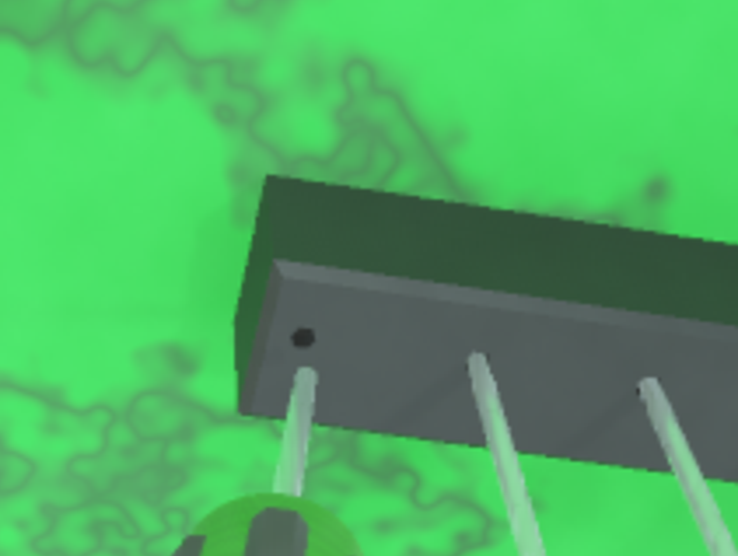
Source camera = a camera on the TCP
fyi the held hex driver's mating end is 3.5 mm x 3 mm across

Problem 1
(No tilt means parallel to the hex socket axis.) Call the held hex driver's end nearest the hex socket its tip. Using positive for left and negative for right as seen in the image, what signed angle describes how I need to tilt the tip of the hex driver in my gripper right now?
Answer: 4°
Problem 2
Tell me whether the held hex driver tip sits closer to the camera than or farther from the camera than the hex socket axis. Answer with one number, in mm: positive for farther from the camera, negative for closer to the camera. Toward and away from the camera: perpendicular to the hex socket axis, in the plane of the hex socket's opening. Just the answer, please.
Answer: 0
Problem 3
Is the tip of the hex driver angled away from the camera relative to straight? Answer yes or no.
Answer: yes
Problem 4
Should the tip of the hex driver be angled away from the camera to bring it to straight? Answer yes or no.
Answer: no
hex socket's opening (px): (303, 338)
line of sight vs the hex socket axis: 32°
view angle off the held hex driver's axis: 15°
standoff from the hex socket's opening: 11 mm
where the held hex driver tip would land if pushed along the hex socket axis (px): (302, 338)
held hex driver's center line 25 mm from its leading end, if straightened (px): (316, 472)
